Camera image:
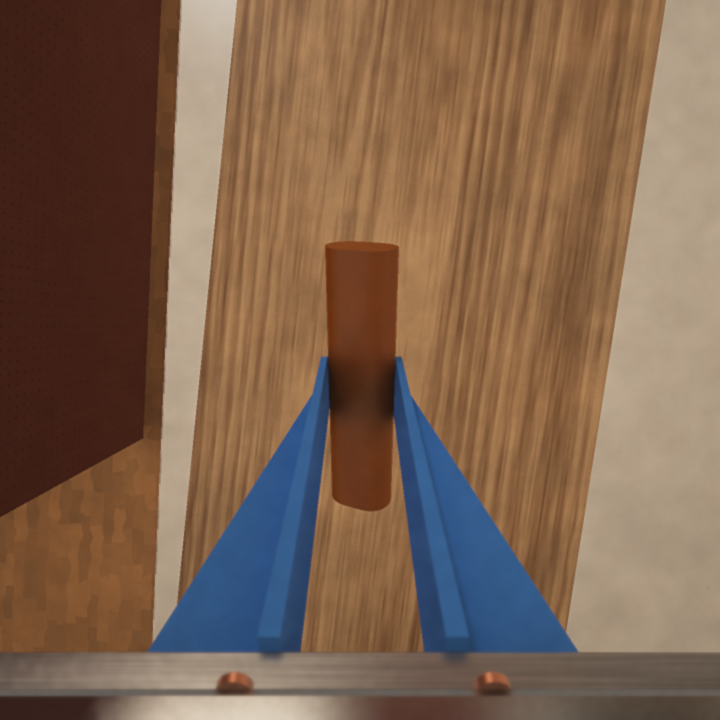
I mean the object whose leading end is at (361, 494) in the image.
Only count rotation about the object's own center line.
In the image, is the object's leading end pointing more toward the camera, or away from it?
away

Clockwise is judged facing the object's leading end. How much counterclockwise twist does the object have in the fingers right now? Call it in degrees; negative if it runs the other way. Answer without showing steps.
22.2
